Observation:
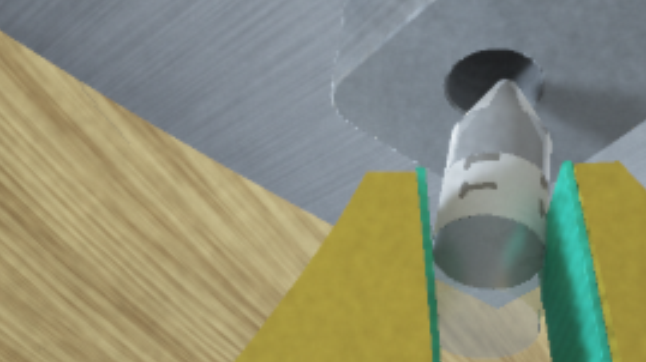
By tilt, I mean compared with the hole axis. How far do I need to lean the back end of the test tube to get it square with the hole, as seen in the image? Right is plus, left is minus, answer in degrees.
6°
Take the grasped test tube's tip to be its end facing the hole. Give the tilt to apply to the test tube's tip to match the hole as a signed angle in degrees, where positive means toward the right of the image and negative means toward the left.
-6°
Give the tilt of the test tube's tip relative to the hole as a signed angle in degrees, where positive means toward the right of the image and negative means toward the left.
+6°
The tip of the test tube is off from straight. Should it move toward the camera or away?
toward
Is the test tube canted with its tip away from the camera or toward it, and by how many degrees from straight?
Tip away from the camera, 7°
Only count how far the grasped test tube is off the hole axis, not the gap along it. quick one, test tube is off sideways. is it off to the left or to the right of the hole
to the right
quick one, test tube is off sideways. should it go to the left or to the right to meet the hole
to the left
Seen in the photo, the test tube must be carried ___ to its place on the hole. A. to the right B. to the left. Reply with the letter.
B
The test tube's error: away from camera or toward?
Toward the camera.
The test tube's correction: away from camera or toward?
Away from the camera.
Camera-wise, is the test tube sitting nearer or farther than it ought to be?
nearer
